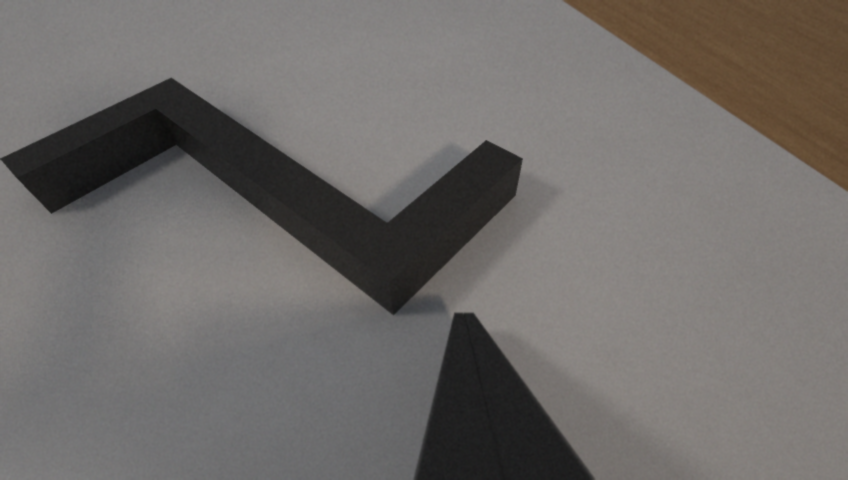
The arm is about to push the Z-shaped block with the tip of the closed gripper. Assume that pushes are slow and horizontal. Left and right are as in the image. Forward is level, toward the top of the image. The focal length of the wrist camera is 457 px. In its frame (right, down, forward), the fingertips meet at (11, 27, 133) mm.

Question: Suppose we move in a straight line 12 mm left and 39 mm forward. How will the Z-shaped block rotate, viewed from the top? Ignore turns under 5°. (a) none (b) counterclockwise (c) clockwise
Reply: b

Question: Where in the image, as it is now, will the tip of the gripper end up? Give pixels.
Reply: (421, 228)
